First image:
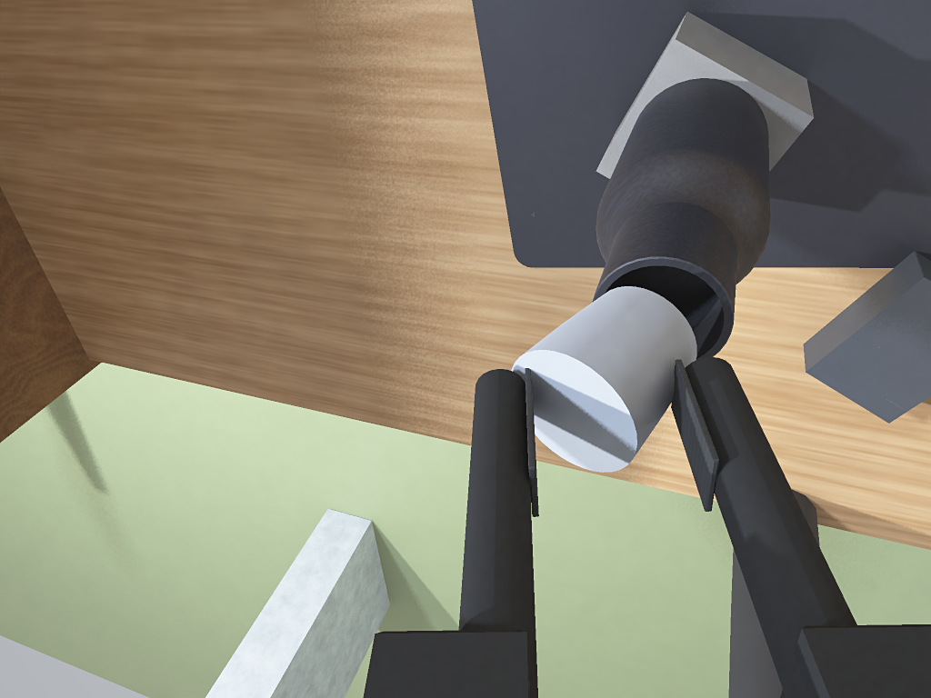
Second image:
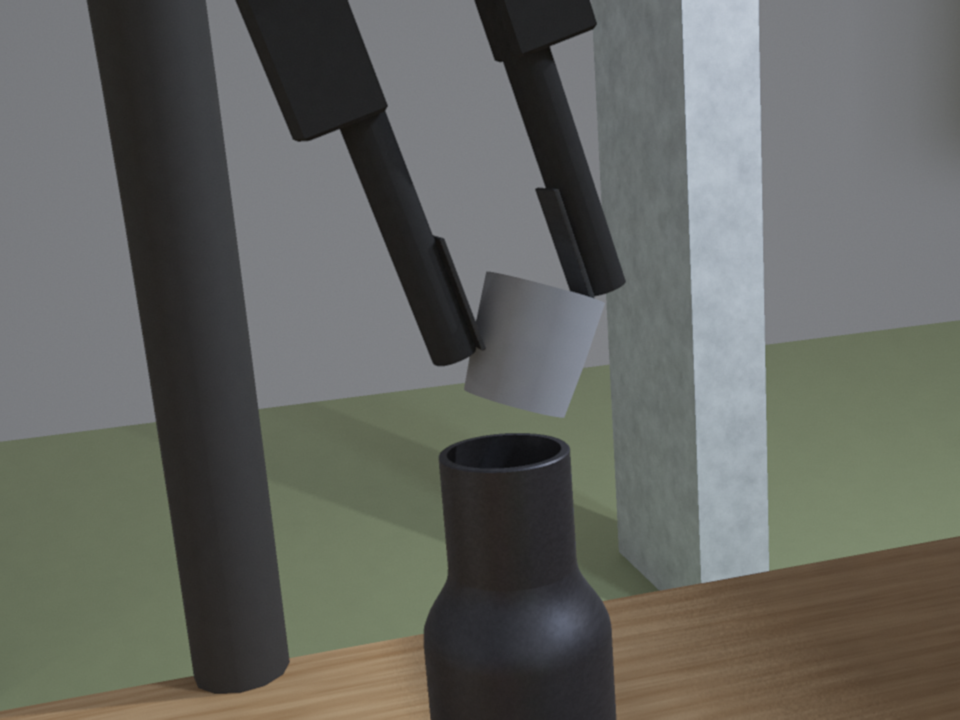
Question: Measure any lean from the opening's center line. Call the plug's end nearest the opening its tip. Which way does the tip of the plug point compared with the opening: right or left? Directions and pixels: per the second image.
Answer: Left
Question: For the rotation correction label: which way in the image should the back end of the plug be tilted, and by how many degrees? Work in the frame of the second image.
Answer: Left, 19°
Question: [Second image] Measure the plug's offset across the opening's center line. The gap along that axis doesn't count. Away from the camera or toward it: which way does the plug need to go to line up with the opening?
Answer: away
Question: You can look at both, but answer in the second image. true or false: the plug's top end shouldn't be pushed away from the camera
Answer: true
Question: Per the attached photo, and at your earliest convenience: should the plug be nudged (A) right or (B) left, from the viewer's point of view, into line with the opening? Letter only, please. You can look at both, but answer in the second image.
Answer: B
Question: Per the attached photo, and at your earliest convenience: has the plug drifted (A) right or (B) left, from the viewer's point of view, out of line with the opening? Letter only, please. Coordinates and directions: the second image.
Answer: A
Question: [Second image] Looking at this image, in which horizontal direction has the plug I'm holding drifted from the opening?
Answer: To the right.
